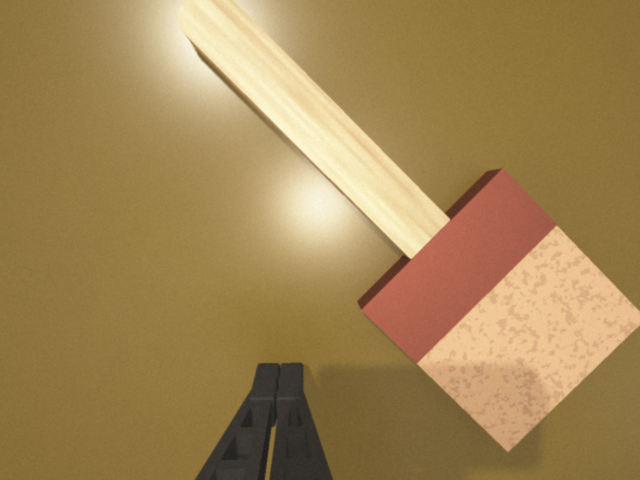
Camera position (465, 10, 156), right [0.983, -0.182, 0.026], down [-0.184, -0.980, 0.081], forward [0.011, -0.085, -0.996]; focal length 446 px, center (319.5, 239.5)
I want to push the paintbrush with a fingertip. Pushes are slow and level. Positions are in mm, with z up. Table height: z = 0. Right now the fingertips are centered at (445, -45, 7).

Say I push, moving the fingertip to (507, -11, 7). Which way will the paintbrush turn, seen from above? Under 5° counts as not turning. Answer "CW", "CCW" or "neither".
neither
